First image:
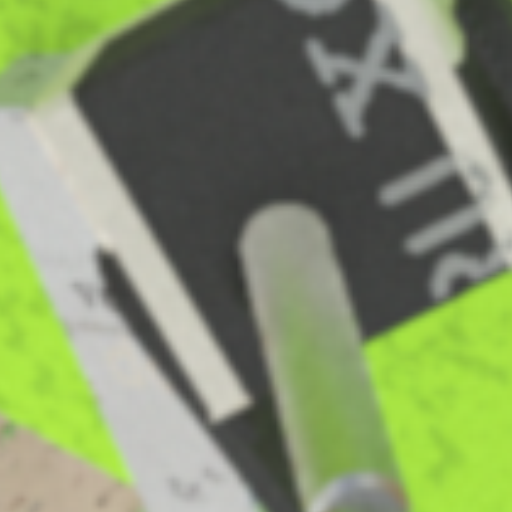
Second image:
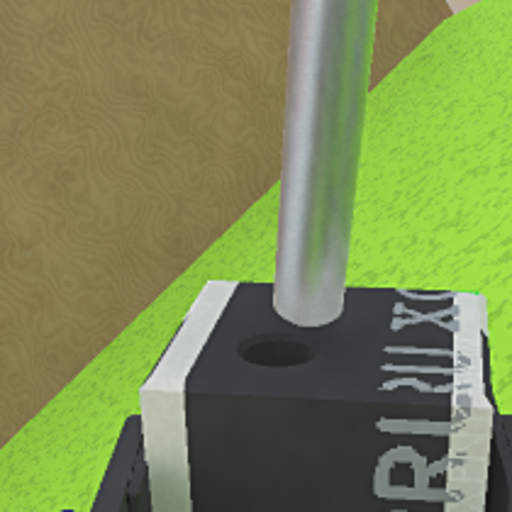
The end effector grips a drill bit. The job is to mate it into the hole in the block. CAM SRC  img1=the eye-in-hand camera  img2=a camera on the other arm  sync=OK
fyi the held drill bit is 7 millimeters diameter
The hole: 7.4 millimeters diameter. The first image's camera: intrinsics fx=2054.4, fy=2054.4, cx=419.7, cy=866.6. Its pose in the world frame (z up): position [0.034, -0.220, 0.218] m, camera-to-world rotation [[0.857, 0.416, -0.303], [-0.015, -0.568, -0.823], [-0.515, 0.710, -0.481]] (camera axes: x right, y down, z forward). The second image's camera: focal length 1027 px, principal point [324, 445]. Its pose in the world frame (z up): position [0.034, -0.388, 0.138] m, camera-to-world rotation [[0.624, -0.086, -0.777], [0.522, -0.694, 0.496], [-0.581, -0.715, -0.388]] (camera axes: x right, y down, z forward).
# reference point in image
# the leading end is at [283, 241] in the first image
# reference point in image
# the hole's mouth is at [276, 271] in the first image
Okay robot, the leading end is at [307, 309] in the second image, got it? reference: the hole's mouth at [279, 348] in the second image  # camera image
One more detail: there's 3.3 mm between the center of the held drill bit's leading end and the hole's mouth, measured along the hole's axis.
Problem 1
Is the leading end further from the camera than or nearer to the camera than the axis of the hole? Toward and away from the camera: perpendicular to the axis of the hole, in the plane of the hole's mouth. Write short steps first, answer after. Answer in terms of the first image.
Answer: The first image: leading end at [283, 241], hole at [276, 271]
The second image: leading end at [307, 309], hole at [279, 348]
Let g be the gap along the axis, d the offset away from the first image's camera, and s the offset to the right in the first image
s ≈ -0.2 mm
In the first image it looks -2.4 mm out along the axis: 0.31 g + 0.95 d = -2.4
In the second image it looks 3.9 mm out along the axis: 0.92 g - 0.22 d - 0.33 s = 3.9
Solving: g = 3.3 mm, d = -3.6 mm
Answer: nearer
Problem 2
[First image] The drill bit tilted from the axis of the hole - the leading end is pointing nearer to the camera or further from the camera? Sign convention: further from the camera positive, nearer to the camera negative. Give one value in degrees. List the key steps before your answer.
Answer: Leading end at [283, 241]
30 mm back along its center line: [338, 437]
If it were straight, that would be at [243, 372]
The difference has a component of 37.7 px further from the camera
At about 13.63 px/mm, that's 37.7 / 13.63 = 2.8 mm
Its rear end leans asin(2.8 / 30) = 5° that way, so its leading end points nearer to the camera
Answer: -5
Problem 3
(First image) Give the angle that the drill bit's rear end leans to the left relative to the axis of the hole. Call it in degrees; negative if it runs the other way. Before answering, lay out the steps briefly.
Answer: Leading end at [283, 241]
30 mm back along its center line: [338, 437]
If it were straight, that would be at [243, 372]
The difference has a component of 110.9 px to the right
At about 14.5 px/mm, that's 110.9 / 14.5 = 7.6 mm
Its rear end leans asin(7.6 / 30) = 15° that way, so its leading end points to the left
Answer: -15
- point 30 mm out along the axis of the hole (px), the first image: [236, 403]
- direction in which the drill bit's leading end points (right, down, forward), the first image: [-0.18, -0.68, 0.71]
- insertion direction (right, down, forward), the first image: [0.04, -0.55, 0.83]
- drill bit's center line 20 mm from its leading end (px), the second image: [323, 125]
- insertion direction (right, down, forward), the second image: [0.00, 0.88, 0.48]
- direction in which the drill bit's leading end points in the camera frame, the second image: [-0.08, 0.72, 0.69]
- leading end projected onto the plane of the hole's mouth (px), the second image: [307, 340]
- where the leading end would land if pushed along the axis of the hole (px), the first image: [287, 229]
